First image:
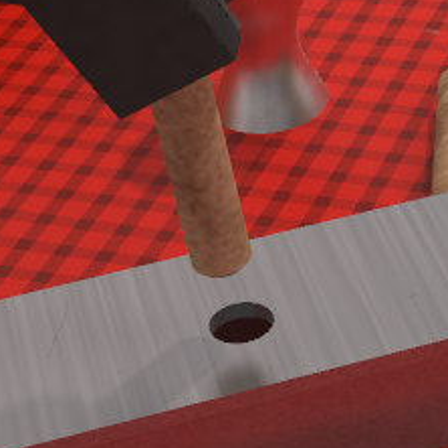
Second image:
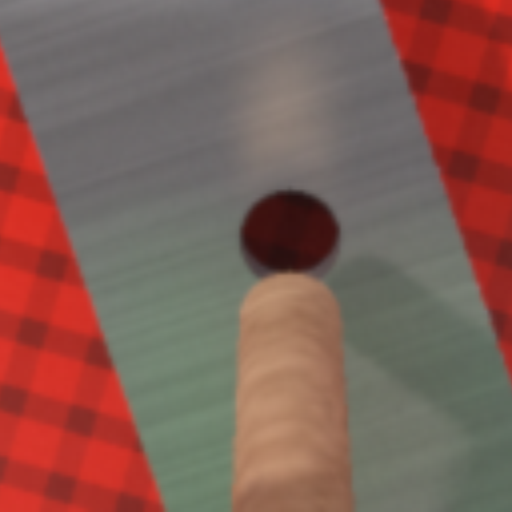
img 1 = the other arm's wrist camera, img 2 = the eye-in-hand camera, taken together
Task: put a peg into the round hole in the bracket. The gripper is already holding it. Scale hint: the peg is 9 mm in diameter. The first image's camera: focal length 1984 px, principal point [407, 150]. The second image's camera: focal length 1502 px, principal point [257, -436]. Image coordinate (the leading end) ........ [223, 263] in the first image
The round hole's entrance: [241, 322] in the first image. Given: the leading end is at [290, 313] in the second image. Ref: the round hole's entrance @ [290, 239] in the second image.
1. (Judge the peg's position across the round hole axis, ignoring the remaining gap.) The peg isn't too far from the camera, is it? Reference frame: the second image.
Yes, it is.

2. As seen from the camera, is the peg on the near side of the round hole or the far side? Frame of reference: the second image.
far

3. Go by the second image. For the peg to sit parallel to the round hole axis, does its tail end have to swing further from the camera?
No
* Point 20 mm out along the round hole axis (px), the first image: [223, 213]
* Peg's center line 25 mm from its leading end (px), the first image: [187, 120]
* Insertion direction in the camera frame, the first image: [0.08, 0.83, 0.55]
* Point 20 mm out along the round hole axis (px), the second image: [291, 355]
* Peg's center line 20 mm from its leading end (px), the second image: [292, 470]
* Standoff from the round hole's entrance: 10.9 mm
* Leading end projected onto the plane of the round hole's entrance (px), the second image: [289, 252]
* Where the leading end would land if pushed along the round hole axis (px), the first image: [232, 322]

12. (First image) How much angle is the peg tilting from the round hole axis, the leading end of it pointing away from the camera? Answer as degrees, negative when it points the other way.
-1
